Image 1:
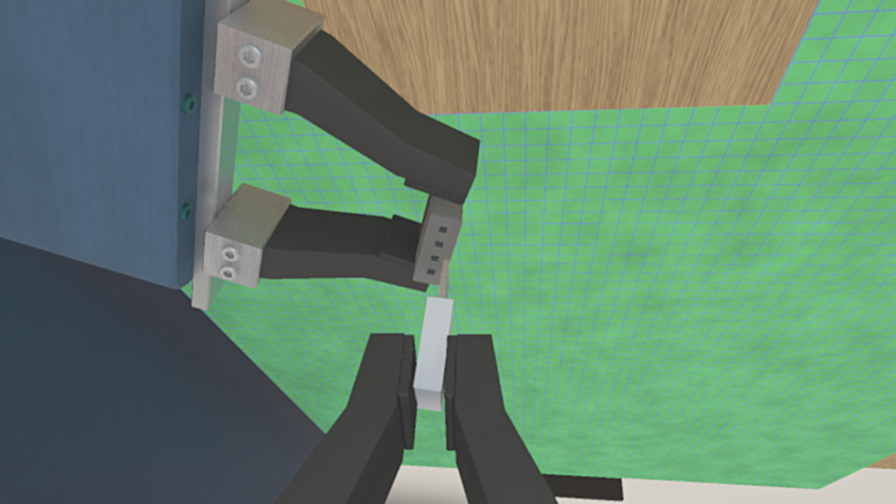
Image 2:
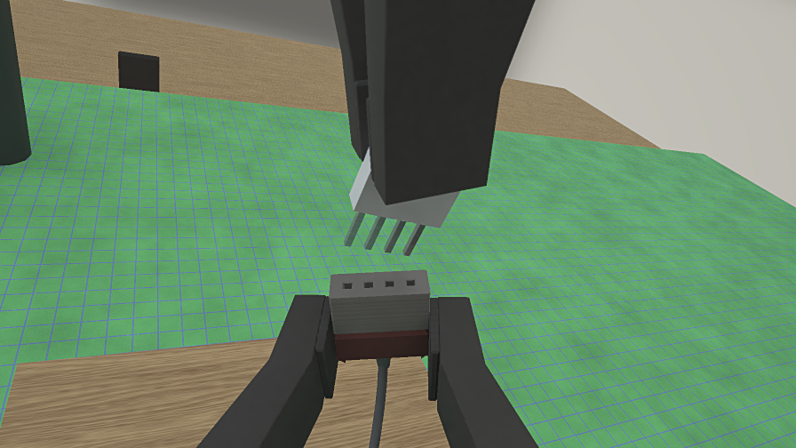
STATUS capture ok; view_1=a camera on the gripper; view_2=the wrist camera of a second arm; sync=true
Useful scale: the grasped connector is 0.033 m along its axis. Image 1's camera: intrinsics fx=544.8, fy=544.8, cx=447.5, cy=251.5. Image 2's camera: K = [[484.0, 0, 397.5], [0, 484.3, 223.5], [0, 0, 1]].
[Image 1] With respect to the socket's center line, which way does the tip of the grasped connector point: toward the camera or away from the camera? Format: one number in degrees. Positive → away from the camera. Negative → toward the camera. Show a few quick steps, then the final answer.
If it were straight, the grasped connector would be seen about 42° from end-on
It's seen about 65° from end-on
Its tail end leans 65 - 42 = 23° away from the camera, so its tip points toward the camera
Final answer: -23

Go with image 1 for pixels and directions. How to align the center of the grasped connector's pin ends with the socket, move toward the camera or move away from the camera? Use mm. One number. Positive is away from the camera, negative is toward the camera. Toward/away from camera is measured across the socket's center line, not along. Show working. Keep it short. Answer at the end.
Image 1: tip at (446, 274), socket at (436, 252)
Image 2: tip at (377, 249), socket at (379, 283)
Let g be the gap along the axis, d the offset away from image 1's camera, and s the offset to the right in image 1
s ≈ 3.0 mm
In image 1 it looks 5.5 mm out along the axis: 0.63 g + 0.77 d - 0.01 s = 5.5
In image 2 it looks 0.0 mm across the axis (right is positive): 0.99 d - 0.16 s = 0.0
Solving: g = 8.2 mm, d = 0.5 mm
Final answer: -0.5

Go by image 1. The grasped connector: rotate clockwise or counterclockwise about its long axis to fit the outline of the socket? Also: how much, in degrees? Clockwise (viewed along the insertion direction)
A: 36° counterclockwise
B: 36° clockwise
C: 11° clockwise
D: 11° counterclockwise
C

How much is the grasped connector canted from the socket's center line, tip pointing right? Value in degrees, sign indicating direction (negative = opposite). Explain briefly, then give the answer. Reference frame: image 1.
Tip at (446, 274)
30 mm back along its center line: (430, 388)
If it were straight, that would be at (441, 365)
The difference has a component of 9.5 px left
At about 4.4 px/mm, that's 9.5 / 4.4 = 2.2 mm
Its tail end leans asin(2.2 / 30) = 4° that way, so its tip points right
Final answer: 4

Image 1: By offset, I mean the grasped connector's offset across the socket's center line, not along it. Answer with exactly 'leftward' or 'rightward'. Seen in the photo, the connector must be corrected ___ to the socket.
leftward

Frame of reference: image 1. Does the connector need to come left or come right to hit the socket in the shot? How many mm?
Left, 3.0 mm

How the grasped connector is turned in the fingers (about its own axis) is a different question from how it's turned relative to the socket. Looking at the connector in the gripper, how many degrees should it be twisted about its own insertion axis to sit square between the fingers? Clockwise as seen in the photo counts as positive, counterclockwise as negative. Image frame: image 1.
-2°

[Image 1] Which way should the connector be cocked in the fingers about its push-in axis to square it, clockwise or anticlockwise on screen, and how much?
anticlockwise, 2°
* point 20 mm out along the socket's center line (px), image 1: (432, 304)
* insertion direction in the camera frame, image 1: [0.03, -0.63, 0.77]
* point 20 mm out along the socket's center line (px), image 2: (375, 214)
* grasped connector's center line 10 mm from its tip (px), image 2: (393, 216)
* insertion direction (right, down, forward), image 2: [0.02, 0.82, 0.57]
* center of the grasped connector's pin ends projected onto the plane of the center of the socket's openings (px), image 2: (378, 275)
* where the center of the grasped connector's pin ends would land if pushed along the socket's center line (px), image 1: (447, 254)
